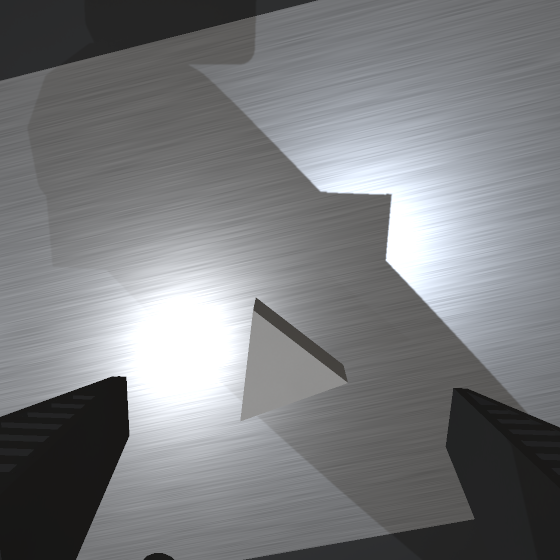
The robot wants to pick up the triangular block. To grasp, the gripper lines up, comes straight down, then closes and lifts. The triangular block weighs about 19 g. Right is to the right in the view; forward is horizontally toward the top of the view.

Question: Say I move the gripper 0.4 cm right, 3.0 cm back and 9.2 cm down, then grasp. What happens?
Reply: It's held firmly, and lifts cleanly.

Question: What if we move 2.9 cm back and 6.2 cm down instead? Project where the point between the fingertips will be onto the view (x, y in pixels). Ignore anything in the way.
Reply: (287, 398)

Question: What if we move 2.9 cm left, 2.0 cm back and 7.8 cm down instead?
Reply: (217, 358)

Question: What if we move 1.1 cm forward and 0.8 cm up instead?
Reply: (288, 386)

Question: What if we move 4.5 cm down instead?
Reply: (288, 344)

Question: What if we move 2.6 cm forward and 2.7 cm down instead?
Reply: (288, 284)

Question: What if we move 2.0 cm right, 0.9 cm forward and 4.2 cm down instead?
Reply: (347, 322)

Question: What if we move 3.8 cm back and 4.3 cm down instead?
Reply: (286, 447)

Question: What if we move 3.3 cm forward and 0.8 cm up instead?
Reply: (289, 293)
